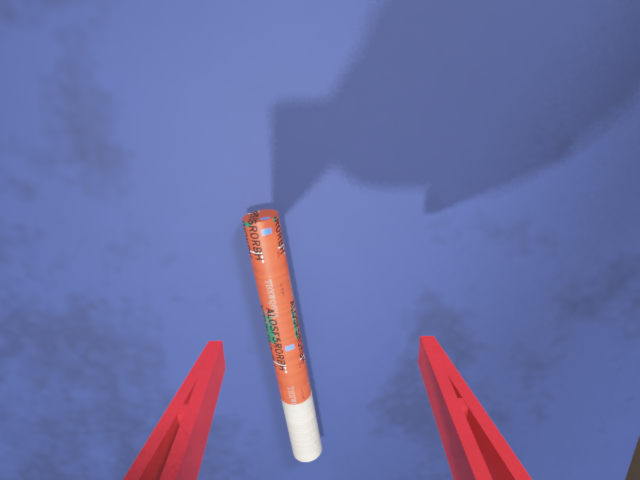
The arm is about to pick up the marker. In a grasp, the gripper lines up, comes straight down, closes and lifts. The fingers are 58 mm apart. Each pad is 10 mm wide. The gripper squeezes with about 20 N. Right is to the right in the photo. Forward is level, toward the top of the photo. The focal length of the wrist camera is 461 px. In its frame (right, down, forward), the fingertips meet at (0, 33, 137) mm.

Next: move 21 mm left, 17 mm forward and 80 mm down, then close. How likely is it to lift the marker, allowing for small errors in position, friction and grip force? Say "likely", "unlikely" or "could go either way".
likely
